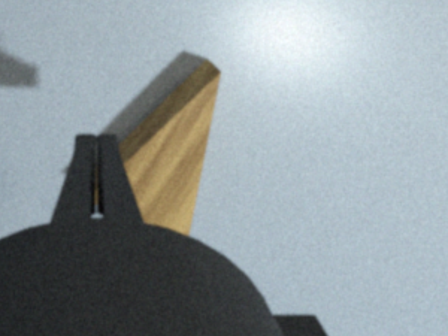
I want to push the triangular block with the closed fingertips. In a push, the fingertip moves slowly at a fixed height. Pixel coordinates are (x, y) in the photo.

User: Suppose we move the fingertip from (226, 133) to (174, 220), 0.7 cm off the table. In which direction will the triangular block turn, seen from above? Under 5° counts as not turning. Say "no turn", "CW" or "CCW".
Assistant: CW
